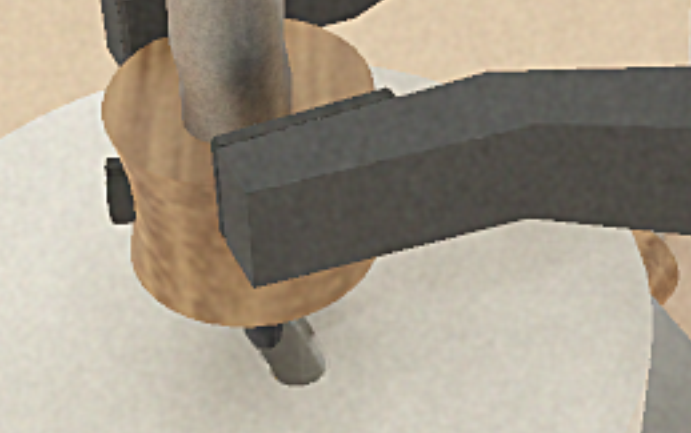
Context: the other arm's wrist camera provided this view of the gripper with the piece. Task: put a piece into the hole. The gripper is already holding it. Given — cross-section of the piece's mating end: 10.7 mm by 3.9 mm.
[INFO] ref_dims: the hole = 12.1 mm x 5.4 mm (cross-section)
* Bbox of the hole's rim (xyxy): [247, 302, 325, 383]
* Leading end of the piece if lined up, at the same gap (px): (285, 338)
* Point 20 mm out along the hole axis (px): (268, 192)
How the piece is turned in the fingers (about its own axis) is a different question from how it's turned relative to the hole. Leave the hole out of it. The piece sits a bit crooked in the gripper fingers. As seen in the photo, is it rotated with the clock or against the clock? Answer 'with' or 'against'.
with
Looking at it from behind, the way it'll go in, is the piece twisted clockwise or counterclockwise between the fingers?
clockwise
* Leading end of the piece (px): (265, 319)
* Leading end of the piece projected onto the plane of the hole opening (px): (266, 322)
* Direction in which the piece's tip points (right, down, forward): [0.08, 0.72, 0.69]
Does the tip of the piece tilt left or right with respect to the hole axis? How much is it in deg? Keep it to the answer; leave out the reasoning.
0°
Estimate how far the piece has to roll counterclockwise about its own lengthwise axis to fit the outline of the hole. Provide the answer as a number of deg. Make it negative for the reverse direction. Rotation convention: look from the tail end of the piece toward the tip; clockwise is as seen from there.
23
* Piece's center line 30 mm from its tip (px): (236, 85)
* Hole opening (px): (286, 341)
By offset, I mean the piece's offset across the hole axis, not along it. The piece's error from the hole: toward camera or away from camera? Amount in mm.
Away from camera, 3.0 mm.
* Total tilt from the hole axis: 0°
